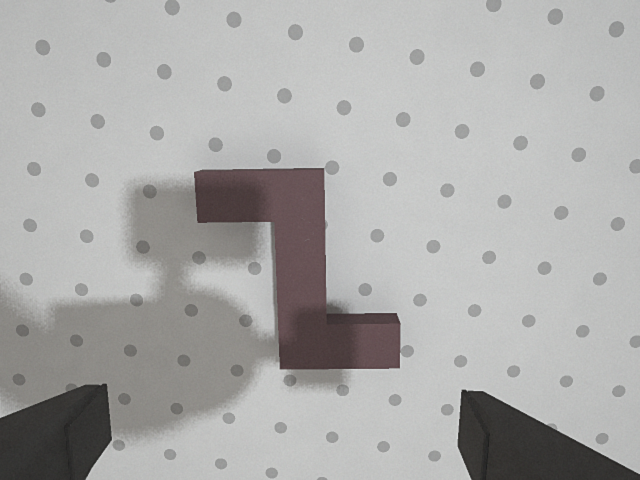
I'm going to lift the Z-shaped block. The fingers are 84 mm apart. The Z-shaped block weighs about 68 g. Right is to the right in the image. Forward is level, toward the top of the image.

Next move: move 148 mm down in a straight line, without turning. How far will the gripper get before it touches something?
All the way
